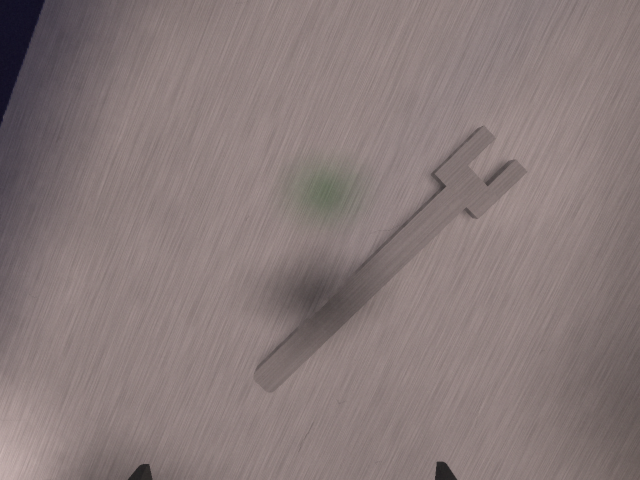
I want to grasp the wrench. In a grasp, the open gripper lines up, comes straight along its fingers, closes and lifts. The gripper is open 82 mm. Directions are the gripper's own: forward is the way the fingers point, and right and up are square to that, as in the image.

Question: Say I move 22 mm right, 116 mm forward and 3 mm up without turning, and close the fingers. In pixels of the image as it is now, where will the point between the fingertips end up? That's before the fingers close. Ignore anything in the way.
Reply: (347, 281)

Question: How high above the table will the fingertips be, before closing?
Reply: 9 mm

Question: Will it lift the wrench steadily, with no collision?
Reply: No

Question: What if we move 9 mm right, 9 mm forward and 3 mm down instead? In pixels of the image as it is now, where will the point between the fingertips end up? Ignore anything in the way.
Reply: (323, 455)

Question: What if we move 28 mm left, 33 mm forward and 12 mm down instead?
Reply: (223, 418)

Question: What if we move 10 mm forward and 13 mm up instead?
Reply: (293, 412)

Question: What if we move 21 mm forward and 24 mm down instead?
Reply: (299, 473)

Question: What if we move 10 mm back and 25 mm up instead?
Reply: (286, 432)

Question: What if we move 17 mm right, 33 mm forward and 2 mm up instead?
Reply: (346, 388)

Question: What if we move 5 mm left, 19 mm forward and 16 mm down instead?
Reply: (284, 461)

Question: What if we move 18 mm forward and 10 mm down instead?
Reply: (297, 449)
